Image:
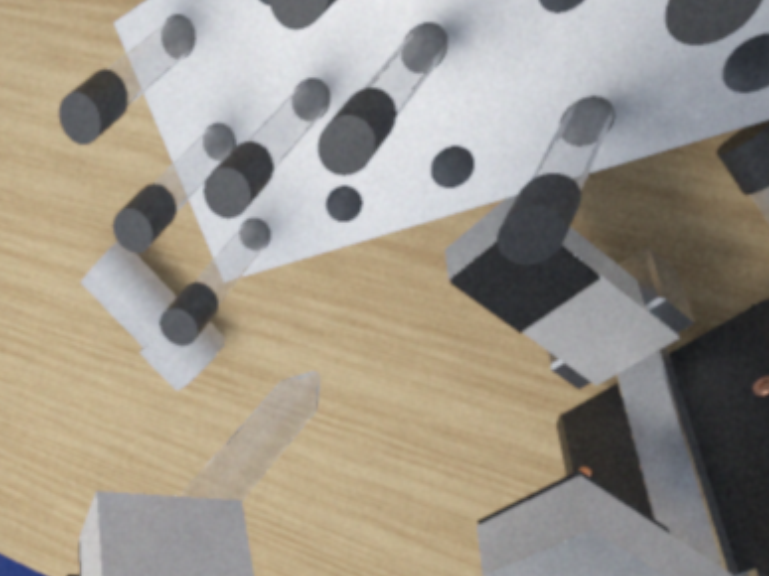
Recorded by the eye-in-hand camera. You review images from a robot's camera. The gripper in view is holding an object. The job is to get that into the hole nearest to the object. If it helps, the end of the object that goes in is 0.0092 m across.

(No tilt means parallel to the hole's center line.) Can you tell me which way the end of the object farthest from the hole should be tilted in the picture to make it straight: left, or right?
Right
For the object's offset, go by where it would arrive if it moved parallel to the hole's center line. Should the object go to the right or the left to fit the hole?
It should go to the right.
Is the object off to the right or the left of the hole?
It's off to the left.
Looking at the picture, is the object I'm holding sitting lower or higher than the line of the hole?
lower
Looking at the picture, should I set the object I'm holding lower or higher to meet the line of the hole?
higher
